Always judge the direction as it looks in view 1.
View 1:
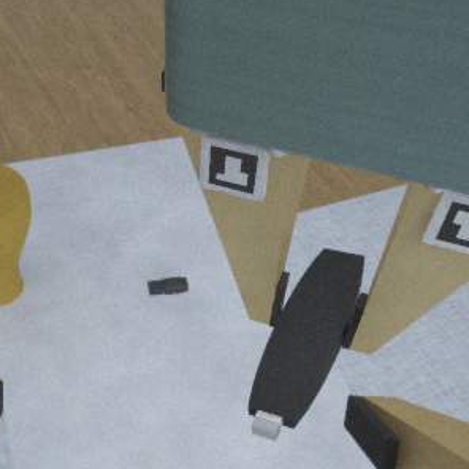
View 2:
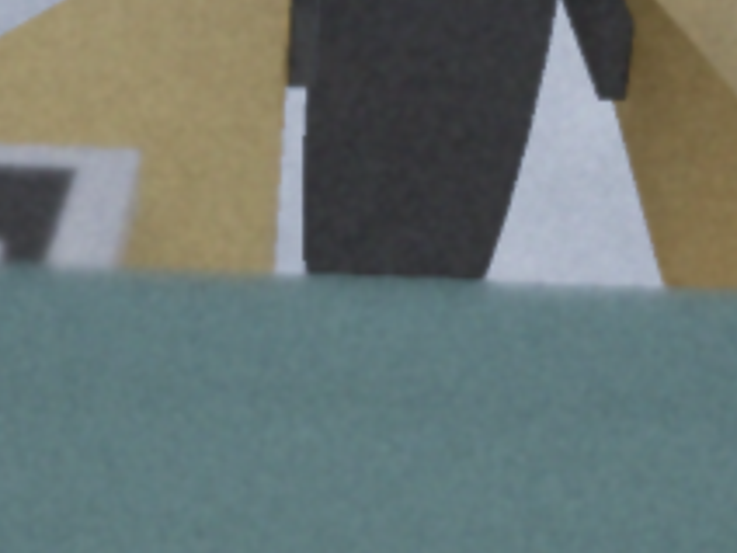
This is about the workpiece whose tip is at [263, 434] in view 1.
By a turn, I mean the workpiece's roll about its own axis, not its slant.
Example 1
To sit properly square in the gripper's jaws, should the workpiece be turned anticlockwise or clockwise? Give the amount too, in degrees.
10.0 deg clockwise

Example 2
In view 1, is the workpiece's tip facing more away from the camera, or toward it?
toward
